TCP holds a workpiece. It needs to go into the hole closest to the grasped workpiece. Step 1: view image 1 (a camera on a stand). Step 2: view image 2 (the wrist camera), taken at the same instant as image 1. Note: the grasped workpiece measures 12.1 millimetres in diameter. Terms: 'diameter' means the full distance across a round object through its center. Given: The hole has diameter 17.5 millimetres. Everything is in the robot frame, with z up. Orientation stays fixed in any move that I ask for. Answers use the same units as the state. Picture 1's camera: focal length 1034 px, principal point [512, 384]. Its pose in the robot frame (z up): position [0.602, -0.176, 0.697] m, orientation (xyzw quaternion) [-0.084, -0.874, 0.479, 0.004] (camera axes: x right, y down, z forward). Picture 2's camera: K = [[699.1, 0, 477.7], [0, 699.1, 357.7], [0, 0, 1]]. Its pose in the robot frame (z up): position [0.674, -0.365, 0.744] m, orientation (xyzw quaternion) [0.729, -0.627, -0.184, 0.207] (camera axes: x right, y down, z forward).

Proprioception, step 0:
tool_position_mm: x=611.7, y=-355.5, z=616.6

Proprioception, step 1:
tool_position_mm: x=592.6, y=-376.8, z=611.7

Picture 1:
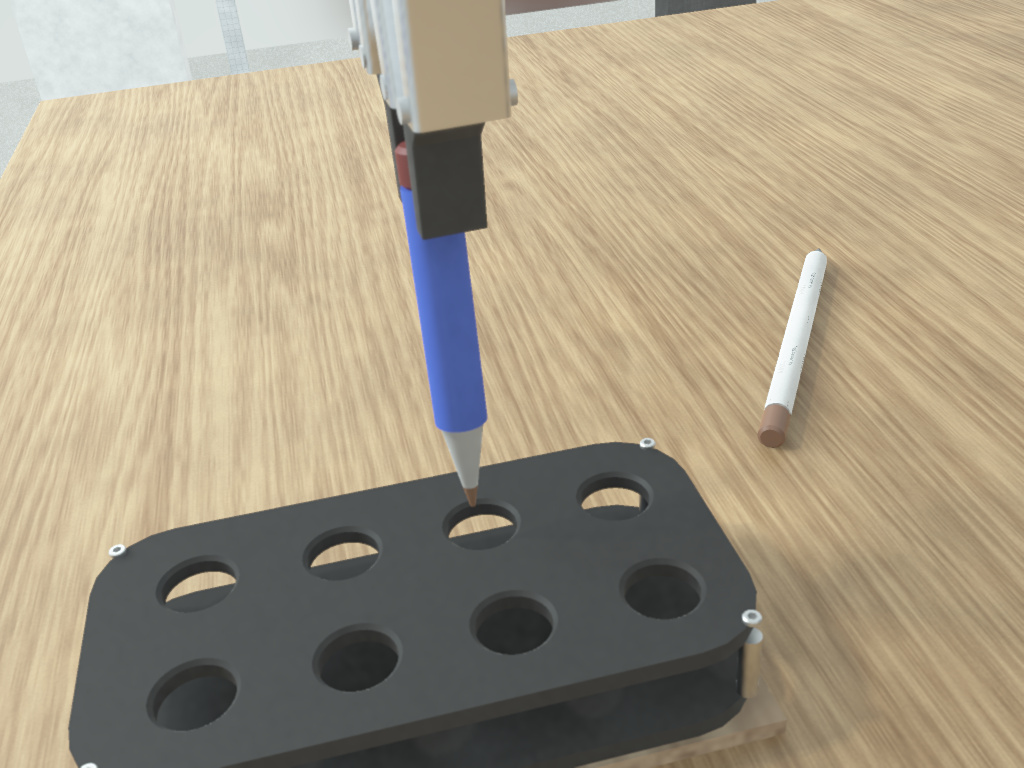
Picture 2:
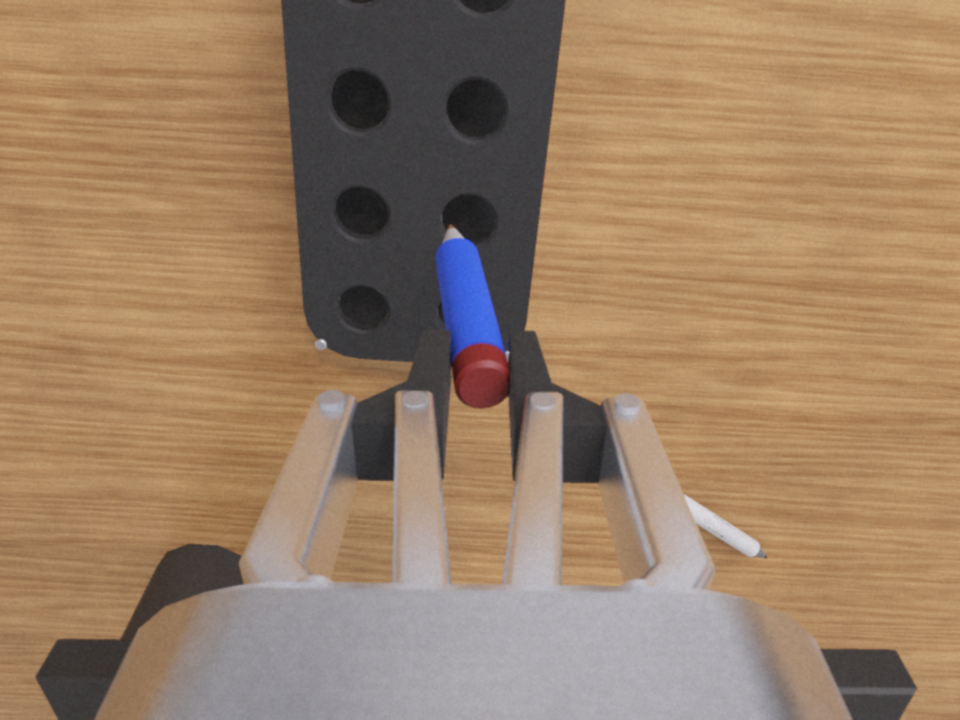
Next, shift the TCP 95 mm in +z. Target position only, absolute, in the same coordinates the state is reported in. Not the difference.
x=592.6, y=-376.8, z=706.7
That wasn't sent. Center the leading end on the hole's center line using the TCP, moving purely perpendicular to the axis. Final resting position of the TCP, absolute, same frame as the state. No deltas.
x=590.8, y=-382.3, z=611.7
